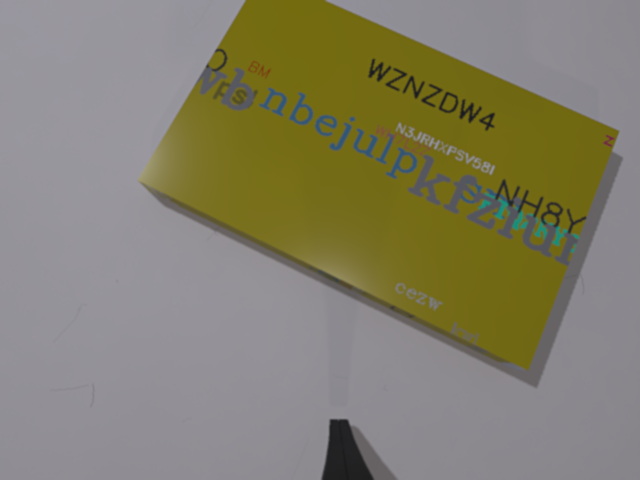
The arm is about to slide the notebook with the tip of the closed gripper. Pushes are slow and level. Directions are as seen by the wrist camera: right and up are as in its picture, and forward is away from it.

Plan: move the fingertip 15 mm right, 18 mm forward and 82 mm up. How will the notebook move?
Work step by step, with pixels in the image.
The push goes from [338, 424] to [380, 176].
In the image, it goes mostly up.
The center of mass is at [381, 161].
The push's line passes through the center of mass.
Pushing up, through the center of mass, slides it with almost no turn.
Answer: It slides along with almost no turn.

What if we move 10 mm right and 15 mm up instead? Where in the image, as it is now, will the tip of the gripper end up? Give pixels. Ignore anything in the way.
[371, 378]

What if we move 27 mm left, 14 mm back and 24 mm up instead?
[248, 360]
